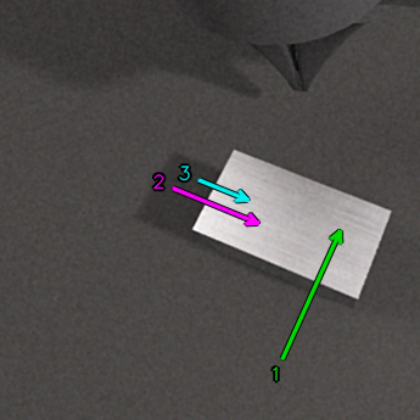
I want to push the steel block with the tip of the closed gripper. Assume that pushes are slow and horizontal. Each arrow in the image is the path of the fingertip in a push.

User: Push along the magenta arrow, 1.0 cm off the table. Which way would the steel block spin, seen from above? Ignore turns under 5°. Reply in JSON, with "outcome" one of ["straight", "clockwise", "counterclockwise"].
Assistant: {"outcome": "straight"}
